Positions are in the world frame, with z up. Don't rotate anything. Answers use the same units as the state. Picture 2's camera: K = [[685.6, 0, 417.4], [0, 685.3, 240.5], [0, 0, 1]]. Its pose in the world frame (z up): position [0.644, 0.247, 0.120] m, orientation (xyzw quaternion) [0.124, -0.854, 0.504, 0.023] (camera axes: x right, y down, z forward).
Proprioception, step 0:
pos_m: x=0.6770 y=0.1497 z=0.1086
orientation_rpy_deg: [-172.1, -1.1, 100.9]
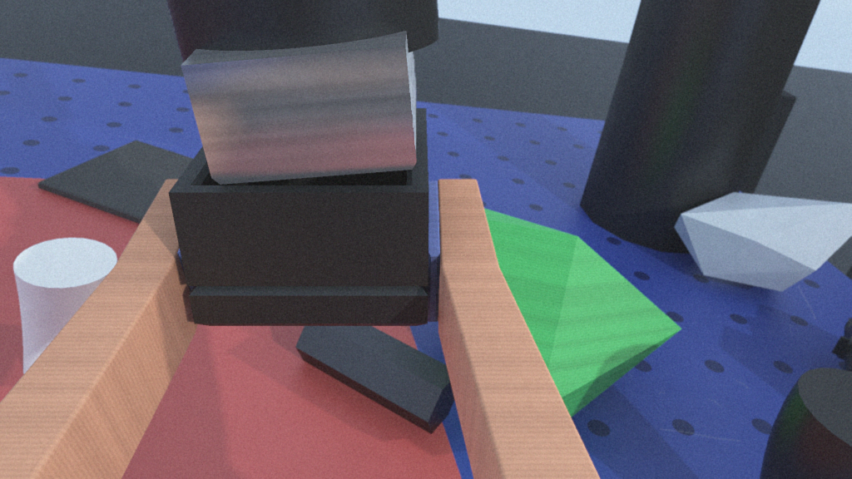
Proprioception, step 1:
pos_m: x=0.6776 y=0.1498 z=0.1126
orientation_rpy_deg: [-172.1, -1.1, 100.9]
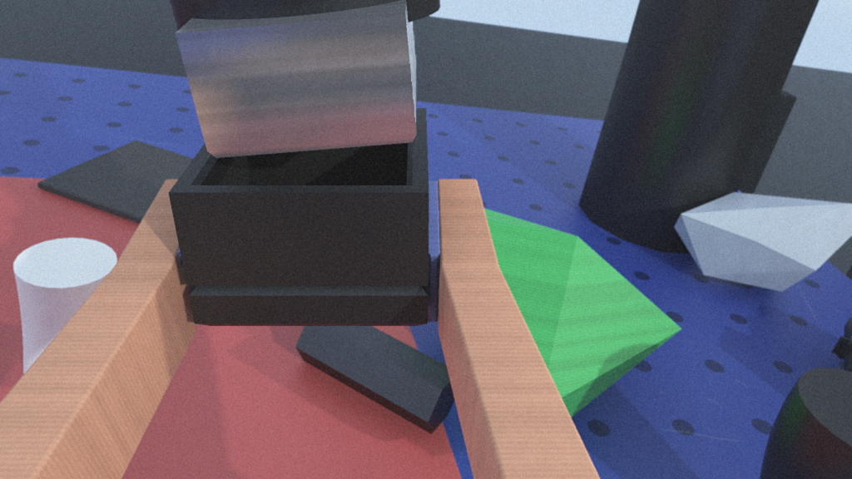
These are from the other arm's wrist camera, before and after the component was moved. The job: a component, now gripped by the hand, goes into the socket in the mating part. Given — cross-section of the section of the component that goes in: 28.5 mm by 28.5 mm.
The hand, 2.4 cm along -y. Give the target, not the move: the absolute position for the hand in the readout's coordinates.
x=0.6776 y=0.1258 z=0.1126

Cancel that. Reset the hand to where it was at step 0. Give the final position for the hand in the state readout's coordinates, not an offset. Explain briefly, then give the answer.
Now at x=0.6776 y=0.1498 z=0.1126
Move by x=-0.0006 y=-0.0001 z=-0.0040
x: 0.6776 - 0.0006 = 0.6770
y: 0.1498 - 0.0001 = 0.1497
z: 0.1126 - 0.0040 = 0.1086
=> x=0.6770 y=0.1497 z=0.1086
